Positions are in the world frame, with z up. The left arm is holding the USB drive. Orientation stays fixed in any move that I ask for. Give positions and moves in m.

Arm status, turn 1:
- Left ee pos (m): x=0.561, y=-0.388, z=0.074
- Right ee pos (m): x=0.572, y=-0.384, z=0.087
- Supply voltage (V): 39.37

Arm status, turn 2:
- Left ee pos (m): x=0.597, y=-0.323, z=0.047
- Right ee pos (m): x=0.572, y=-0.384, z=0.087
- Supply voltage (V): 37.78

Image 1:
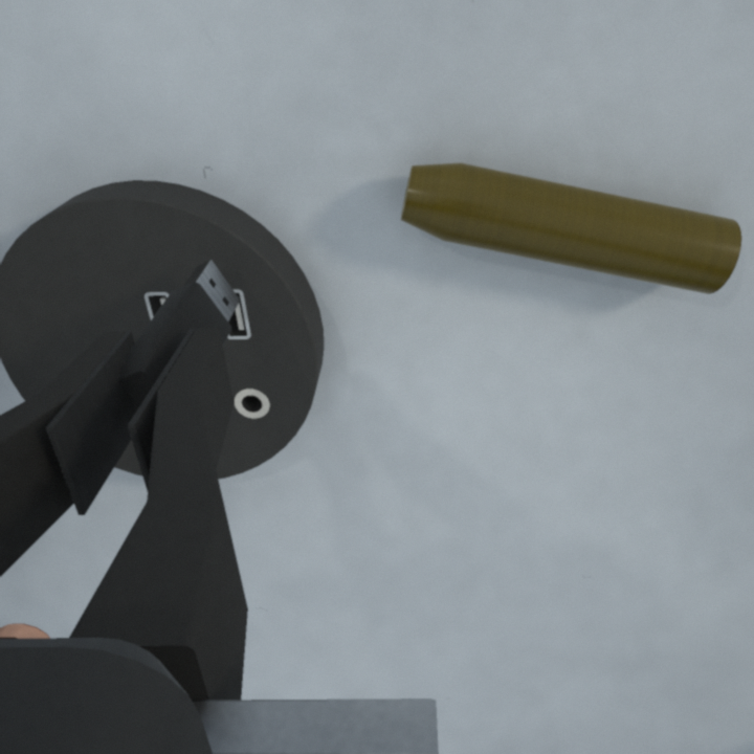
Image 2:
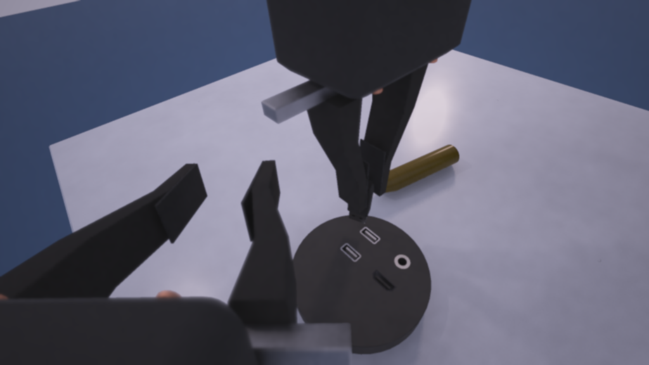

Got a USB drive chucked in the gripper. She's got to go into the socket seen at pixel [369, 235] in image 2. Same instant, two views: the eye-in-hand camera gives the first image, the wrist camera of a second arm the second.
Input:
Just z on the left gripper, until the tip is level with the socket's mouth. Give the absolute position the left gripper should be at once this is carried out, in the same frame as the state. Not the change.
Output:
x=0.597, y=-0.323, z=0.040
